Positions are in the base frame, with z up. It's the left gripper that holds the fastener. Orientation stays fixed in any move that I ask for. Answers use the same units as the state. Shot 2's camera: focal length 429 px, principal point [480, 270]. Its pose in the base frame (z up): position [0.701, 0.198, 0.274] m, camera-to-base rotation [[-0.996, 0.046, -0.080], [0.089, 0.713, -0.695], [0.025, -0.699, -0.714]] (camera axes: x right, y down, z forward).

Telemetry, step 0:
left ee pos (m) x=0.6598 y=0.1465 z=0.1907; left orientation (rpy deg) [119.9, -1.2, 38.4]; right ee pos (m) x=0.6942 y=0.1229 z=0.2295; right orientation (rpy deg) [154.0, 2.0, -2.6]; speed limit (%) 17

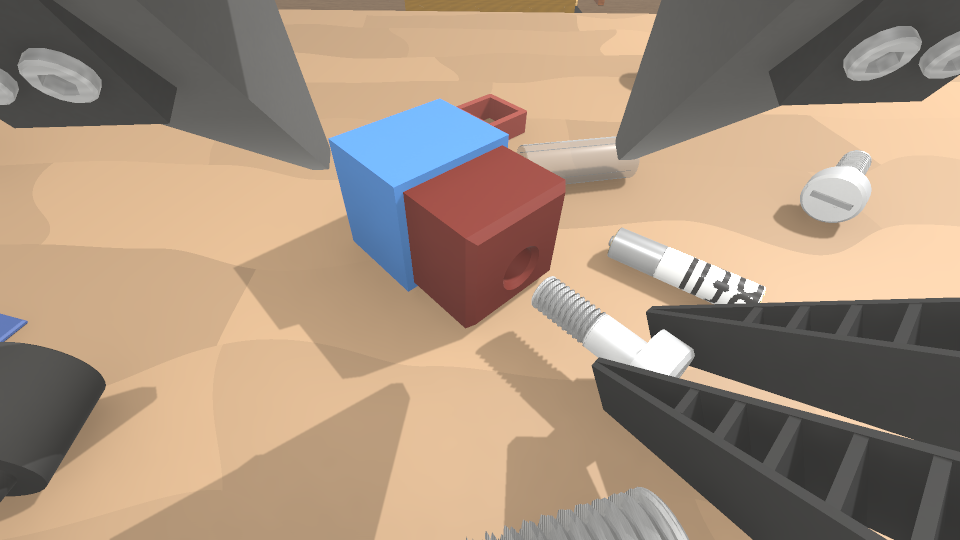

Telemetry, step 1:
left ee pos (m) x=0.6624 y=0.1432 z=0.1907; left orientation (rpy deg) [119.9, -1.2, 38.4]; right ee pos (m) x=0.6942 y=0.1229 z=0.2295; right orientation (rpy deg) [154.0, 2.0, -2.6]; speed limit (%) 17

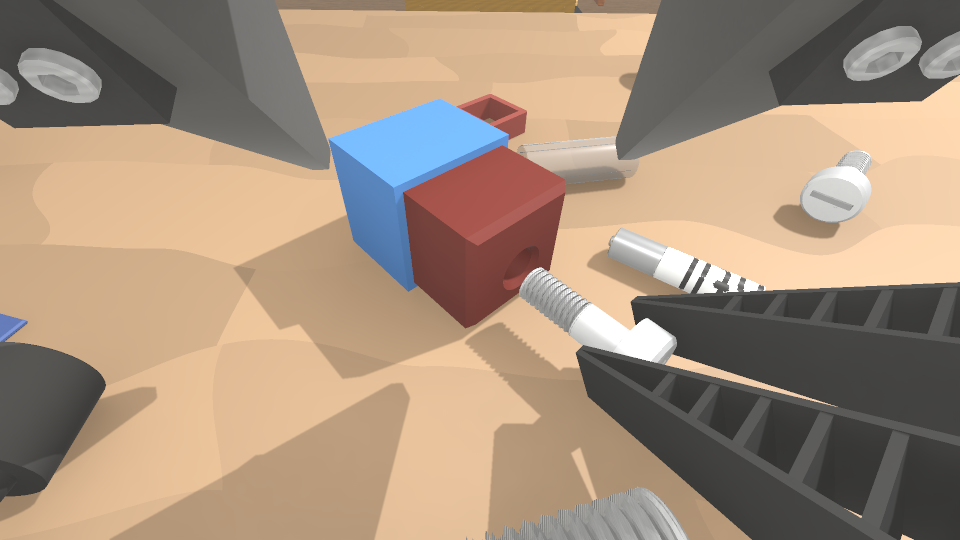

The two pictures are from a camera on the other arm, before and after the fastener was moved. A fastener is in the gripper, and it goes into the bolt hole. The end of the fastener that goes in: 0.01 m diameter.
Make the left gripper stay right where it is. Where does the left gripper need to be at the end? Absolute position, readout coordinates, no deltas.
x=0.6624 y=0.1432 z=0.1907
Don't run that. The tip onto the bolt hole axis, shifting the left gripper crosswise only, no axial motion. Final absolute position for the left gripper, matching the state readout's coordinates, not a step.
x=0.6610 y=0.1421 z=0.1908
